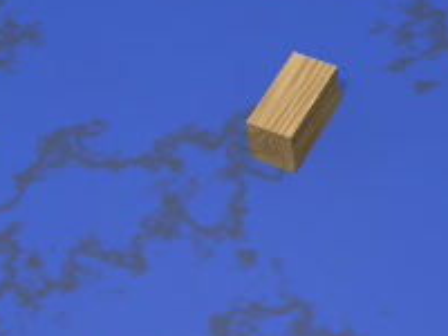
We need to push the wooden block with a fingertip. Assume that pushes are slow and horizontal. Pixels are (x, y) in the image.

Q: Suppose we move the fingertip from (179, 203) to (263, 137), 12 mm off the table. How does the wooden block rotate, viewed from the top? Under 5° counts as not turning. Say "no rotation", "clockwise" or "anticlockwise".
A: no rotation

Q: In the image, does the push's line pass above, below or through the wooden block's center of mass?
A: Through it

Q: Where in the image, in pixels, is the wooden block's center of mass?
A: (294, 112)
